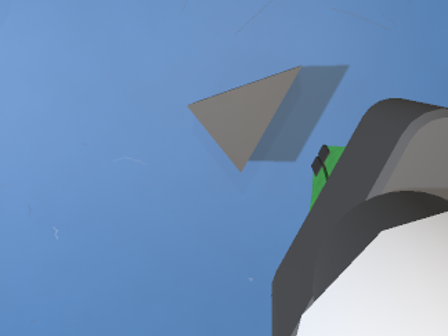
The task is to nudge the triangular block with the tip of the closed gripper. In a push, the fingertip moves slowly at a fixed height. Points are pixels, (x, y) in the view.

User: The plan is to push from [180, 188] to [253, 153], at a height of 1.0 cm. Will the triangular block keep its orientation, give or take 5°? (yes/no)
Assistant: no
